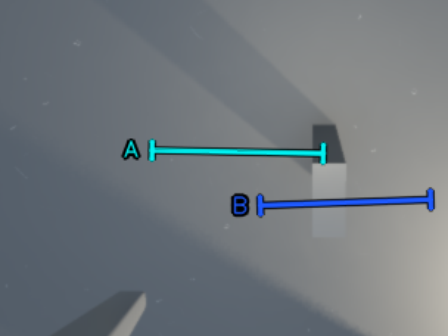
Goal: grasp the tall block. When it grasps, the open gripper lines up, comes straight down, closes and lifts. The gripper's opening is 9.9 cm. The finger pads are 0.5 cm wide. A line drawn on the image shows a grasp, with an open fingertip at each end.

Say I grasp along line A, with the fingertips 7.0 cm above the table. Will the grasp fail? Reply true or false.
true
